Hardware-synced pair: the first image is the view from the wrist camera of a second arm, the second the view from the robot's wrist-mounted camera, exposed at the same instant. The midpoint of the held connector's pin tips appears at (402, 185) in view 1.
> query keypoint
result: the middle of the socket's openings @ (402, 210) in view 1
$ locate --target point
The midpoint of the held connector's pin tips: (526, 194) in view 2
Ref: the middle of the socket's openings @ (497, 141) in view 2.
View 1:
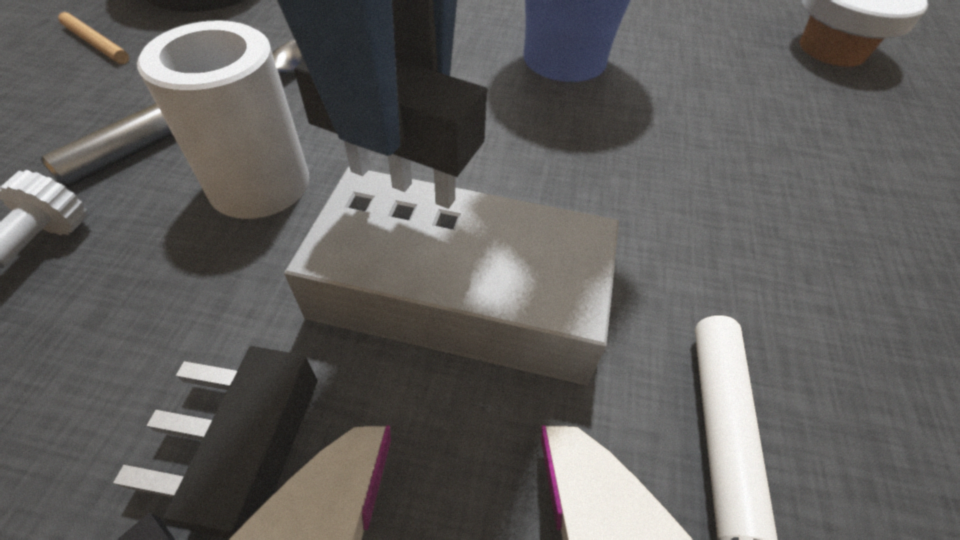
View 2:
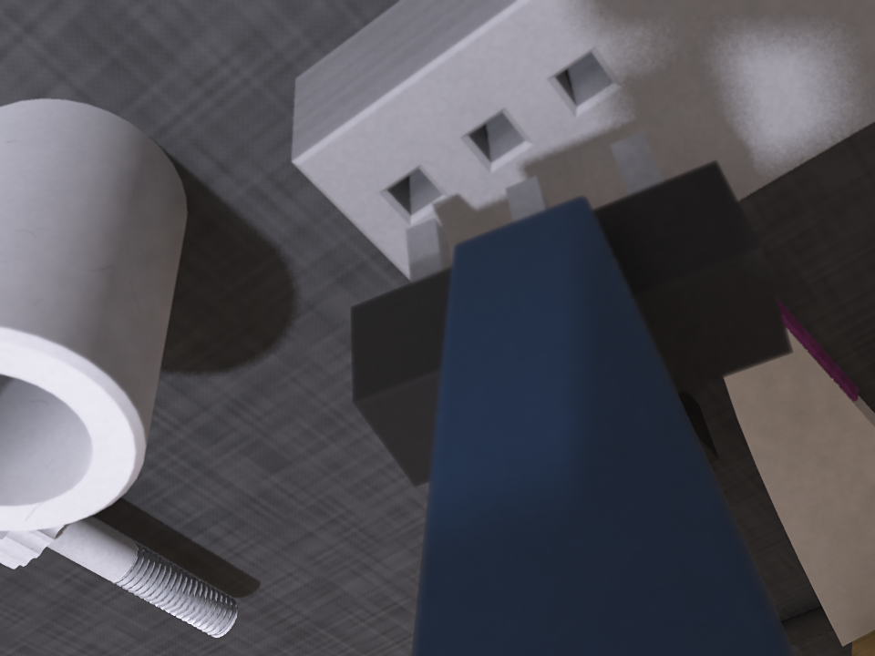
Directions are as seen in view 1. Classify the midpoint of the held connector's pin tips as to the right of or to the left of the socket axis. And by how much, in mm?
Right, 0.6 mm

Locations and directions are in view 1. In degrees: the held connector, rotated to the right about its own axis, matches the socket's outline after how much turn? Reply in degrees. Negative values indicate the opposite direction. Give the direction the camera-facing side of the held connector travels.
+12

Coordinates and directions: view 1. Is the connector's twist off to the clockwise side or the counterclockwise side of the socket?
clockwise

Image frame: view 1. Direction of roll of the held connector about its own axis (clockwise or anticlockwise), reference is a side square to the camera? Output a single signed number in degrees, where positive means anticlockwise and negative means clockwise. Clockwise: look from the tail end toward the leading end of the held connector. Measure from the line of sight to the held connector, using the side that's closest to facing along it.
-36

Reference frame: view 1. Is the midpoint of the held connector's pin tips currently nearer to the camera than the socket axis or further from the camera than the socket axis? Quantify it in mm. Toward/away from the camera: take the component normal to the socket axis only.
Nearer, 1.9 mm
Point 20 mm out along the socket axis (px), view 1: (395, 150)
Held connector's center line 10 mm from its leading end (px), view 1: (398, 153)
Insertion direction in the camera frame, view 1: [-0.04, 0.61, 0.80]
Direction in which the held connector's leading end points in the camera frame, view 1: [-0.04, 0.61, 0.80]
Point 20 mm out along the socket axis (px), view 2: (521, 243)
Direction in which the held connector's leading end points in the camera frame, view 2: [-0.08, -0.66, 0.75]
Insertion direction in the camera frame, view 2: [-0.08, -0.66, 0.75]
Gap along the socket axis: 10.6 mm
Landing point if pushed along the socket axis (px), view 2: (513, 144)
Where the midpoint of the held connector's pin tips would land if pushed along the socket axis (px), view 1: (405, 215)
